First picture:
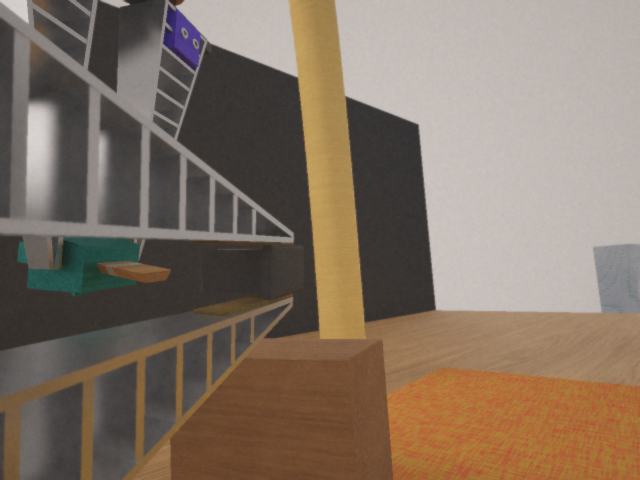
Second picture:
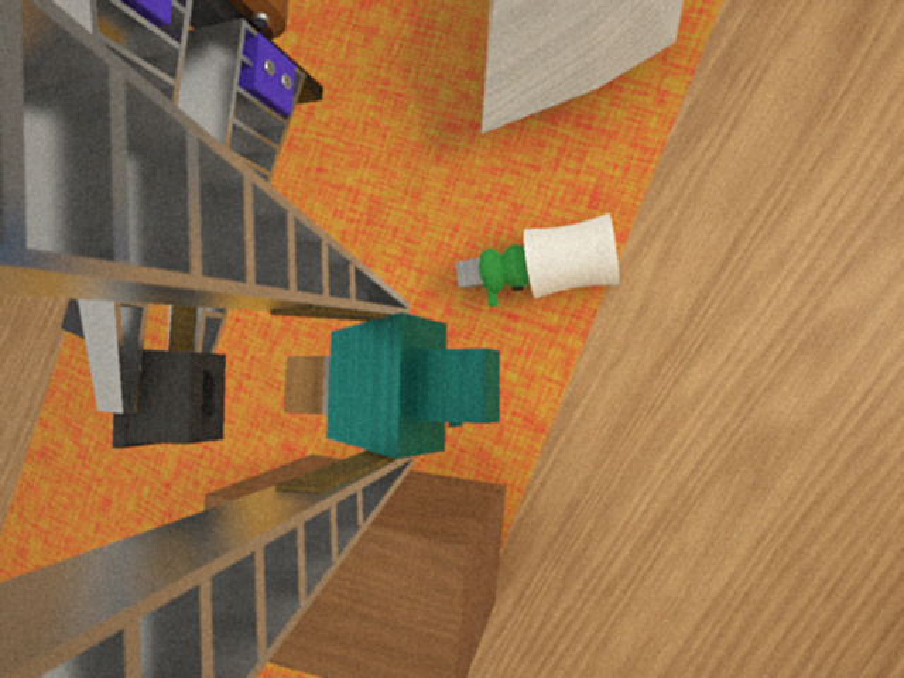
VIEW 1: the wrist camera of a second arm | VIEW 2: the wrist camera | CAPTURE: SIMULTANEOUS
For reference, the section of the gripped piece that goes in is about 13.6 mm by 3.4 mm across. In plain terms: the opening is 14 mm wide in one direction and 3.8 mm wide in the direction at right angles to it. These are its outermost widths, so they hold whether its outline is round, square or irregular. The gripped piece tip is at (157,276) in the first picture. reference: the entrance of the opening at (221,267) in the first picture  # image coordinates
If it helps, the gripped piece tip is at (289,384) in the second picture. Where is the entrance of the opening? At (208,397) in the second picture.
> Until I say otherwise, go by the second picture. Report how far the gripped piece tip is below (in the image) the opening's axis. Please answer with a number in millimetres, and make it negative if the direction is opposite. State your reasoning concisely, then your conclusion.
Leading end at (289,384), opening at (208,397)
Gap along the axis ≈ 22.0 mm
Pushed straight in, it lands at (218,385)
Its miss has a component of 11.4 px toward the top of the picture
Scale that way ≈ 3.96 px/mm
Offset = 11.4 / 3.96 = 2.9 mm
=> -2.9

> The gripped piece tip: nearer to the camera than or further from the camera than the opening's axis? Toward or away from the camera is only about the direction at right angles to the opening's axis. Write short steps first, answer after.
The second picture: leading end at (289,384), opening at (208,397)
The first picture: leading end at (157,276), opening at (221,267)
Let g be the gap along the axis, d the offset away from the second picture's camera, and s the offset downward in the second picture
s ≈ -2.9 mm
In the second picture it looks 18.0 mm out along the axis: 0.71 g + 0.7 d + 0.01 s = 18.0
In the first picture it looks 3.5 mm across the axis (down is positive): 1.0 d - 0.07 s = 3.5
Solving: g = 22.1 mm, d = 3.3 mm
=> further

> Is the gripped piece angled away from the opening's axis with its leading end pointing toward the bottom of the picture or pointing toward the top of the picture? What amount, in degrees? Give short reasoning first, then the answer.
Leading end at (289,384)
50 mm back along its center line: (474,385)
If it were straight, that would be at (487,382)
The difference has a component of 3.8 px toward the bottom of the picture
At about 4.89 px/mm, that's 3.8 / 4.89 = 0.8 mm
Its rear end leans asin(0.8 / 50) = 1° that way, so its leading end points toward the top of the picture
=> up, 1°

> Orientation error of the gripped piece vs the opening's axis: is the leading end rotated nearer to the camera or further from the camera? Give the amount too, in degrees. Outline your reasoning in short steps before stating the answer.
If it were straight, the gripped piece would be seen about 53° from end-on
It's seen about 45° from end-on
Its rear end leans 53 - 45 = 8° nearer to the camera, so its leading end points further from the camera
=> further, 8°
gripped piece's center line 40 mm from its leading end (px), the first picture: (66,256)
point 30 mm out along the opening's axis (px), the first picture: (143,265)
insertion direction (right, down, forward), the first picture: [0.96, 0.01, -0.29]
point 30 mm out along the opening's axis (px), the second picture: (309,396)
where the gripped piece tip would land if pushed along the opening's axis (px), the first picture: (216,279)
